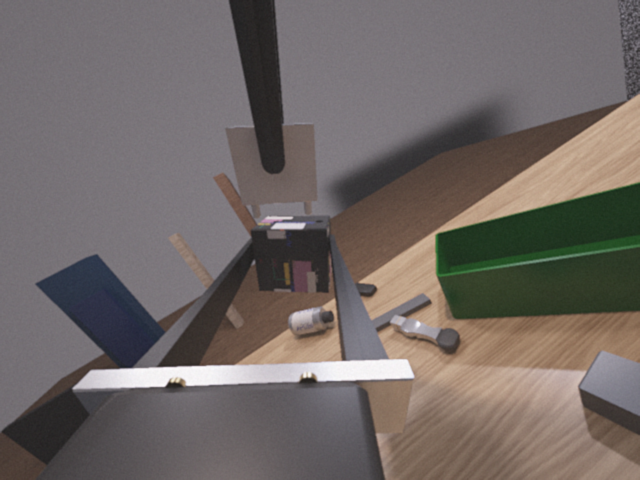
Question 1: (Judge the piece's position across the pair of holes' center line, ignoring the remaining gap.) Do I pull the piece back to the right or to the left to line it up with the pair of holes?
right
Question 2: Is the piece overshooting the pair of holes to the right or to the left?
left
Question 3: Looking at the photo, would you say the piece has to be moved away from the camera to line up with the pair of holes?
Yes
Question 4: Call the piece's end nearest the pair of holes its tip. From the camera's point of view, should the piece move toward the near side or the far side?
Toward the far side.
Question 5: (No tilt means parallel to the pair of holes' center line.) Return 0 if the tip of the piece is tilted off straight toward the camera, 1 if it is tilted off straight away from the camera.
1
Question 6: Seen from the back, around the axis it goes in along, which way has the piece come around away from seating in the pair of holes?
Counterclockwise
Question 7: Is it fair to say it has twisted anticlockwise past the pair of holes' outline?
Yes
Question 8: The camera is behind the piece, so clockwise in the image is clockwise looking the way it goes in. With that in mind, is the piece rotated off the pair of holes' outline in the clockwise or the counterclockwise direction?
It's rotated off in the counterclockwise direction.
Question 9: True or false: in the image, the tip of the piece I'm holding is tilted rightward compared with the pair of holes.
True
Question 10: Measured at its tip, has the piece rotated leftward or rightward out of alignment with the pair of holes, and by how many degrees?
Rightward, 1.8°
